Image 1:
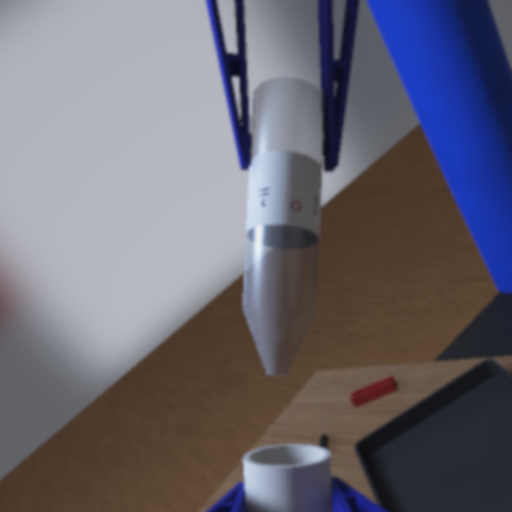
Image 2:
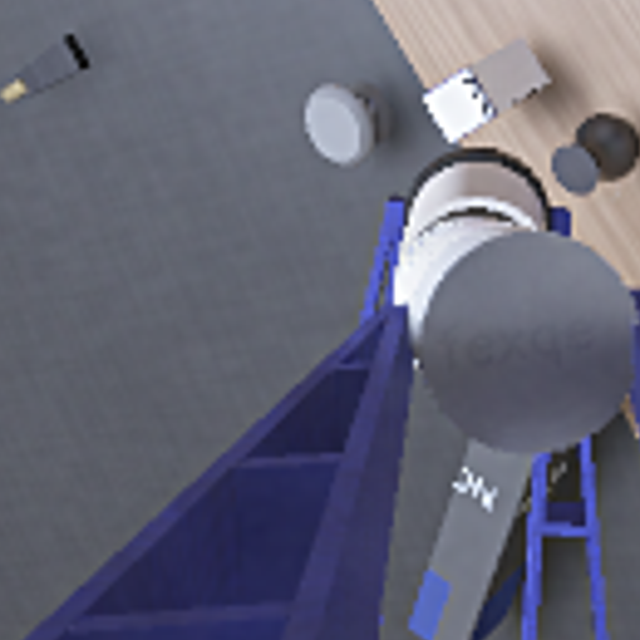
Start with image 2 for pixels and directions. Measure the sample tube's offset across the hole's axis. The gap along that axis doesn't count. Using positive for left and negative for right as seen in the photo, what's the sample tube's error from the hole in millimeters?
+2 mm

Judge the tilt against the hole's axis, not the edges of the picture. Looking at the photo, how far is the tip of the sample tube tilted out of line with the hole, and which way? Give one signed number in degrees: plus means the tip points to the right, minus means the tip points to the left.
-6°

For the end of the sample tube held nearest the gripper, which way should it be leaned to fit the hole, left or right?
left

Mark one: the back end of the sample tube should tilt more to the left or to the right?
left

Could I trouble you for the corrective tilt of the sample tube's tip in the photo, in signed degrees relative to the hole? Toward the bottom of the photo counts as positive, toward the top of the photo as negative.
-10°

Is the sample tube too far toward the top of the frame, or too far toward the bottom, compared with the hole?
Too far toward the top

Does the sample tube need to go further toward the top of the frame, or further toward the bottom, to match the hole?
Further toward the bottom
